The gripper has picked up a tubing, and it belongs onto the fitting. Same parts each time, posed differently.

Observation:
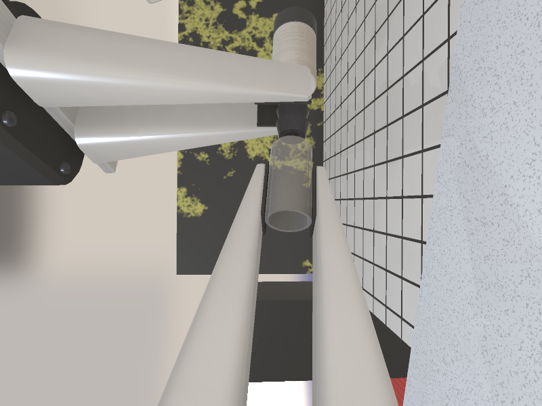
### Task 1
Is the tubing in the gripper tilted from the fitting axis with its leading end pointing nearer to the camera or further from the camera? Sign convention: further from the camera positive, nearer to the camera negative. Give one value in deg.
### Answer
8
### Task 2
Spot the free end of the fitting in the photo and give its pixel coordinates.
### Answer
[292, 136]
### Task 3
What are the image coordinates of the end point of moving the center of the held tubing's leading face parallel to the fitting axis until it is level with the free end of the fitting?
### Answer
[291, 139]

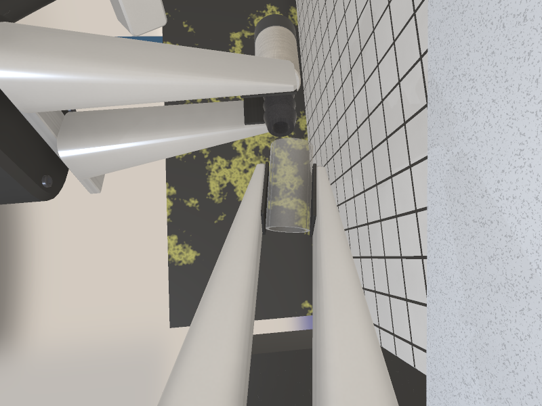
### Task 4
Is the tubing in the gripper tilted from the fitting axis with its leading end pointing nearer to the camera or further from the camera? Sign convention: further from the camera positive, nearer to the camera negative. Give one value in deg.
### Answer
-20
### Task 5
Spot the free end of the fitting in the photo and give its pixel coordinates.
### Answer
[280, 127]
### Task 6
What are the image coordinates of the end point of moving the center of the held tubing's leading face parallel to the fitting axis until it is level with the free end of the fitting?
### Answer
[290, 130]

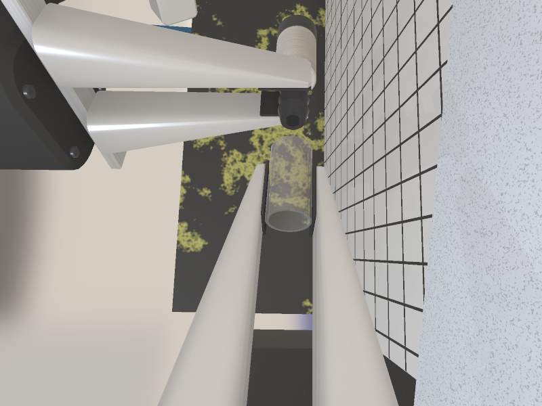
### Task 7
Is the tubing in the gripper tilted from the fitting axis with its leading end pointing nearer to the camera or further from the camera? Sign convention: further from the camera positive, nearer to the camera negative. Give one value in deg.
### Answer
0
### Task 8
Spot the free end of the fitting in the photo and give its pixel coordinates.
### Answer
[292, 121]
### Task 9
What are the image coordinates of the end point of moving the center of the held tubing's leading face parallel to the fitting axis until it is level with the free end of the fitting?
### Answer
[292, 121]
